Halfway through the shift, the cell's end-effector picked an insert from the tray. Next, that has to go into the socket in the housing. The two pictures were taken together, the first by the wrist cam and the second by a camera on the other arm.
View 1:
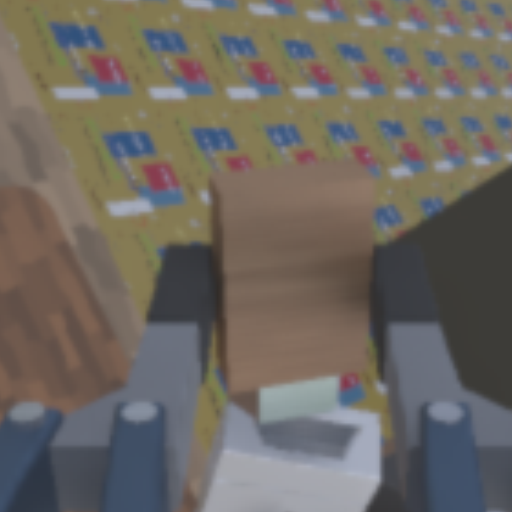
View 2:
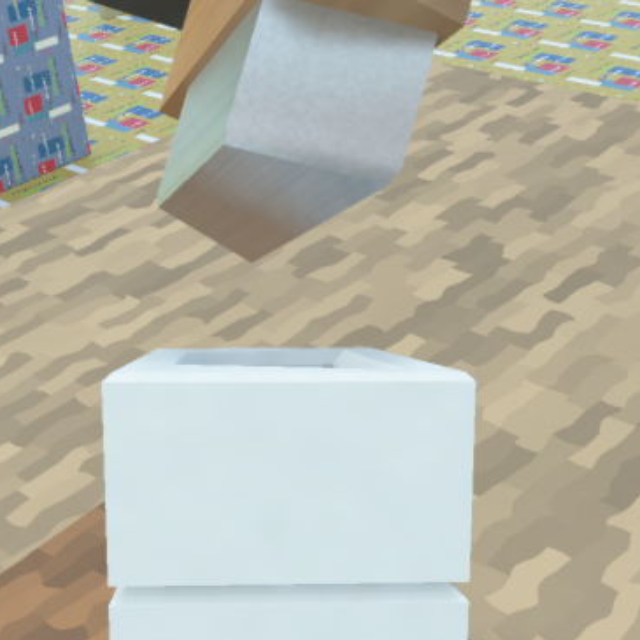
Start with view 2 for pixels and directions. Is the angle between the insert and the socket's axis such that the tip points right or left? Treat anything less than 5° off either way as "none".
Left
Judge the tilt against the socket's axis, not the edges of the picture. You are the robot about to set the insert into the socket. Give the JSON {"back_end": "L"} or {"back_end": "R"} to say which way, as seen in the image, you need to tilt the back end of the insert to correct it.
{"back_end": "L"}
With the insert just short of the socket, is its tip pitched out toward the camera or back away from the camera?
Out toward the camera
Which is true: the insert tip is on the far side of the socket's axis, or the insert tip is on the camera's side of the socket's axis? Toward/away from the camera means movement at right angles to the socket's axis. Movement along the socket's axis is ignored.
Far side
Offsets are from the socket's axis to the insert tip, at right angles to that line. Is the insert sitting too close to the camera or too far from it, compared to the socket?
Too far
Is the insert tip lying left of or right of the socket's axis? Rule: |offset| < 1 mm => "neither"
Left
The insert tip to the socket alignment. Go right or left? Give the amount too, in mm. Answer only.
Right, 2 mm
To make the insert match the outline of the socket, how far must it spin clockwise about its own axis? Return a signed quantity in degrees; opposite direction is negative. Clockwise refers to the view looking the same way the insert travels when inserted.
17.1
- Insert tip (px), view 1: [291, 405]
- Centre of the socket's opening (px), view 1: [304, 431]
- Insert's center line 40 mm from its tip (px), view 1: [291, 225]
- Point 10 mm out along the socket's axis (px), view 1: [316, 402]
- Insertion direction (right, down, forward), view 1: [-0.23, 0.68, 0.69]
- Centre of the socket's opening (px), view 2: [275, 357]
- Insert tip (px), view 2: [250, 205]
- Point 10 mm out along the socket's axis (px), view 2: [274, 188]
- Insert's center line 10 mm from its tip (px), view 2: [291, 61]
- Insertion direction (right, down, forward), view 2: [0.00, 0.98, 0.18]
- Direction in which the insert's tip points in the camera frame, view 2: [-0.26, 0.96, -0.08]
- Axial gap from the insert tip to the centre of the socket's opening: 10 mm
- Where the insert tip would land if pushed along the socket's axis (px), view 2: [250, 354]
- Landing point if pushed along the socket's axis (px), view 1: [281, 432]
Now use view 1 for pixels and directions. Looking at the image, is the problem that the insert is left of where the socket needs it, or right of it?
It's left of it.
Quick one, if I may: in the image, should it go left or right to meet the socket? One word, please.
right
